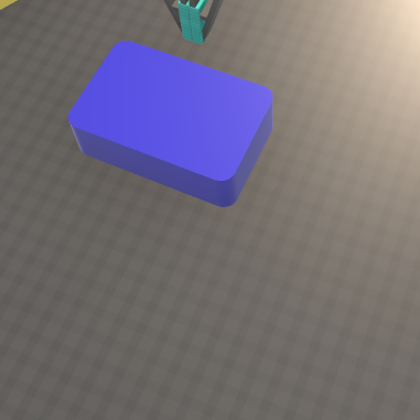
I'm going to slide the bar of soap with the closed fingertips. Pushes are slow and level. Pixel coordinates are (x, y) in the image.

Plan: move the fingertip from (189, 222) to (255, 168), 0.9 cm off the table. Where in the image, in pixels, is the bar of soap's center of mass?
(173, 121)

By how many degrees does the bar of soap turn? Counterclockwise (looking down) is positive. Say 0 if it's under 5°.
26
